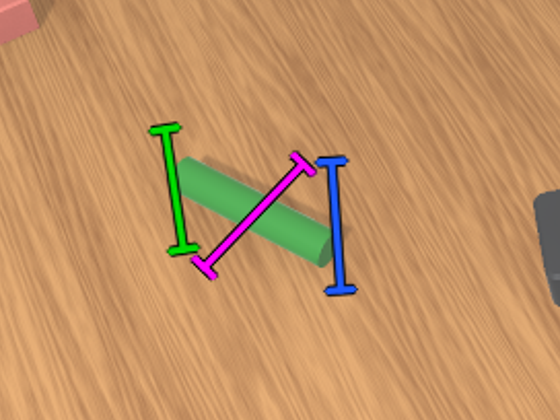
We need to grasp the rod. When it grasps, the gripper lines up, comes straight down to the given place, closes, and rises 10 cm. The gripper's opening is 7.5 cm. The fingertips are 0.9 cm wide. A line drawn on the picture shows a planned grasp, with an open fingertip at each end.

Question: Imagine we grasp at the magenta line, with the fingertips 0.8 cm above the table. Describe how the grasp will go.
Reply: It's held firmly, and lifts cleanly.
